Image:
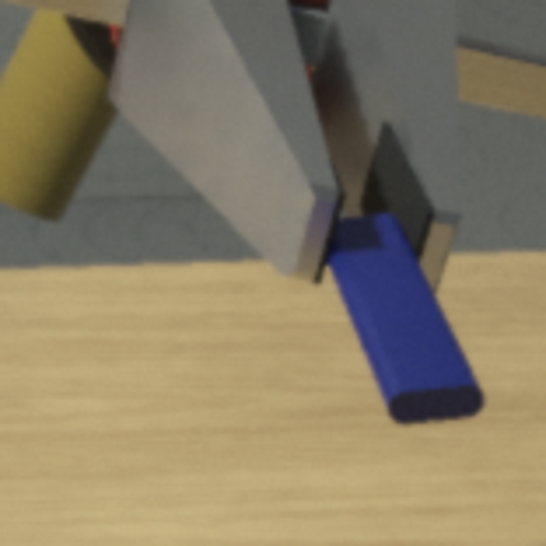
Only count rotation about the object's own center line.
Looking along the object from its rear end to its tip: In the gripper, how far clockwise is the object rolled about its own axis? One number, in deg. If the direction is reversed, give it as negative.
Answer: 17
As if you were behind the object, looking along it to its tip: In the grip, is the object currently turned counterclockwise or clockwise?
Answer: clockwise
